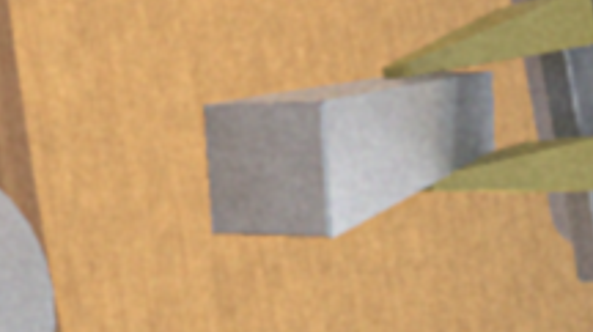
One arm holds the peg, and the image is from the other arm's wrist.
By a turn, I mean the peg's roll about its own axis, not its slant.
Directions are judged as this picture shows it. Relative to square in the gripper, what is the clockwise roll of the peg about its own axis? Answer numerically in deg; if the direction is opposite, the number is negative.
9

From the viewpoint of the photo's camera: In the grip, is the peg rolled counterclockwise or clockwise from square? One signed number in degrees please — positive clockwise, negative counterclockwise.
9

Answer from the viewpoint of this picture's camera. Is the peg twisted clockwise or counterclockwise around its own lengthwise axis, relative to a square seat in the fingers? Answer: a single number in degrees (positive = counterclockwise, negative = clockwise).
-9

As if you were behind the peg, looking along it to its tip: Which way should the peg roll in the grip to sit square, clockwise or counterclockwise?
Clockwise
